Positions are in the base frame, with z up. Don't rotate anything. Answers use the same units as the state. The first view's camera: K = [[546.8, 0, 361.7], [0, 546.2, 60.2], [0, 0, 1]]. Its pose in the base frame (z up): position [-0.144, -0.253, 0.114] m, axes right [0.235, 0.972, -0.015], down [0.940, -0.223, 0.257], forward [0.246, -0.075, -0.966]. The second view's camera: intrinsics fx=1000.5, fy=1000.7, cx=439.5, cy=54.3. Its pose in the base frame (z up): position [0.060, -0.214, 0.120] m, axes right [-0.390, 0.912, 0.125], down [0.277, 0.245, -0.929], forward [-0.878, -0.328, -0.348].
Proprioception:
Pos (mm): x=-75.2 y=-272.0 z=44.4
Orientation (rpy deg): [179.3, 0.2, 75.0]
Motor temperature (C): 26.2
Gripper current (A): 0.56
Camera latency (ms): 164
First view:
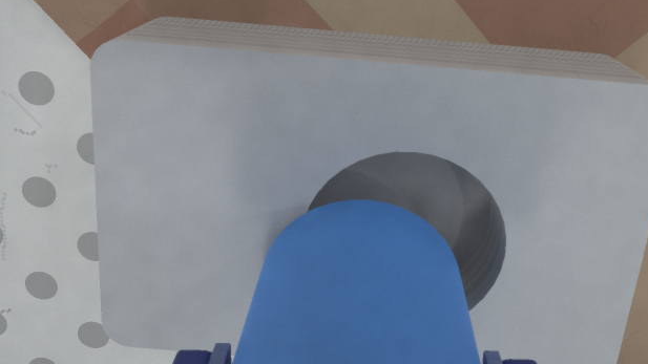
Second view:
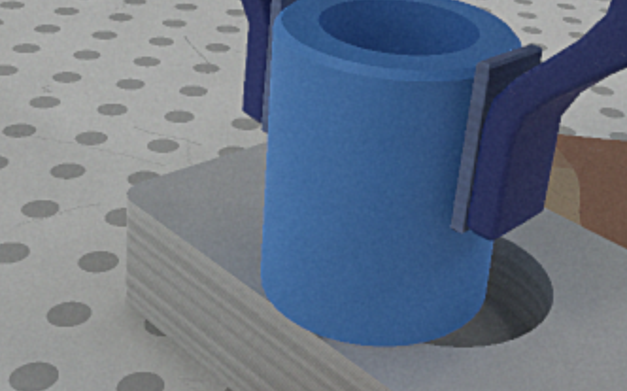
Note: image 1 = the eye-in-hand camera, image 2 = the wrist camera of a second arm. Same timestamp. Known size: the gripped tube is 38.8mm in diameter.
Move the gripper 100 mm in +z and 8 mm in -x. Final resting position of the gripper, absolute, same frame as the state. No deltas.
x=-83.2 y=-272.0 z=144.4
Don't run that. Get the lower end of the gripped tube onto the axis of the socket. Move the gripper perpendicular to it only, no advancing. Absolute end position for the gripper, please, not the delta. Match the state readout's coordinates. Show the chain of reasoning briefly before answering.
Now at x=-75.2 y=-272.0 z=44.4
Move by x=-6.9 y=10.0 z=0.0
x: -75.2 - 6.9 = -82.1
y: -272.0 + 10.0 = -262.0
z: 44.4 + 0.0 = 44.4
=> x=-82.1 y=-262.0 z=44.4
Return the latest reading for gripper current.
0.56 A
